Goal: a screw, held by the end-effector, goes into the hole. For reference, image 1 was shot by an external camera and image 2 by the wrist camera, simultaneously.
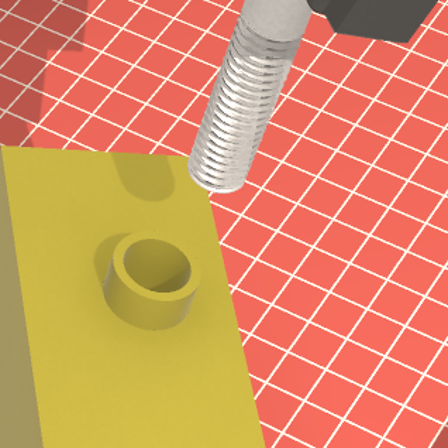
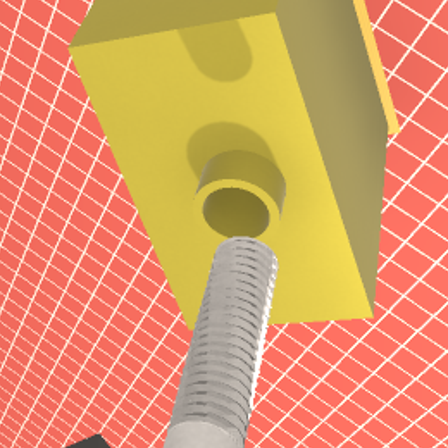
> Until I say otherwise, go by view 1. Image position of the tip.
[215, 172]
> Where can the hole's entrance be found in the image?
[157, 265]
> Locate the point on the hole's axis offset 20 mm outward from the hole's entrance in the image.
[187, 182]
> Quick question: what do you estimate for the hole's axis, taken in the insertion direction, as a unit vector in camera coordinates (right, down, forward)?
[-0.25, 0.59, 0.77]
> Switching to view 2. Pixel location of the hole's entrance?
[235, 214]
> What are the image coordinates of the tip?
[246, 259]
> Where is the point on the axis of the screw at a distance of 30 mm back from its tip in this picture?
[207, 429]
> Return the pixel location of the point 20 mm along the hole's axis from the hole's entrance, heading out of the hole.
[213, 302]
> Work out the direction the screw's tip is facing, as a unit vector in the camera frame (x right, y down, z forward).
[0.21, -0.50, 0.84]
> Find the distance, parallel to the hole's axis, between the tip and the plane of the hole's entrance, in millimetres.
17.1 mm
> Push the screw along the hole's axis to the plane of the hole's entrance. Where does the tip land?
[263, 185]
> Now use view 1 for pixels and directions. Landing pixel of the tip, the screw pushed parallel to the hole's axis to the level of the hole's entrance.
[189, 242]
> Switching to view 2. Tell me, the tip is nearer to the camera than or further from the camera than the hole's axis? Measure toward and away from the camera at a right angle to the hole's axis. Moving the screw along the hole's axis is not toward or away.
Nearer
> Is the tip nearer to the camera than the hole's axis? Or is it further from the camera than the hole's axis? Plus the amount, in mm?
Nearer, 7.7 mm
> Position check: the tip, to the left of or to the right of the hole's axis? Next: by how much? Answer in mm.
Right, 3.3 mm
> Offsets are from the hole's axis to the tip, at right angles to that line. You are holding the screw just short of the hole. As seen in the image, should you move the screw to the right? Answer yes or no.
No
